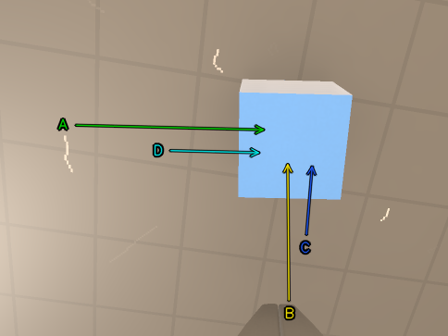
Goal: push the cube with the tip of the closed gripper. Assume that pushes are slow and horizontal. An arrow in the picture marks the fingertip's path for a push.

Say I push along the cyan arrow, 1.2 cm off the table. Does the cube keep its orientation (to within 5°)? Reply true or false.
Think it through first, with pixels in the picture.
The push goes from (170, 150) to (258, 152).
In the picture, it goes mostly right.
The center of mass is at (288, 135).
The push's line passes below the center of mass.
Pushing right, below the center of mass, turns it counterclockwise.
Answer: false
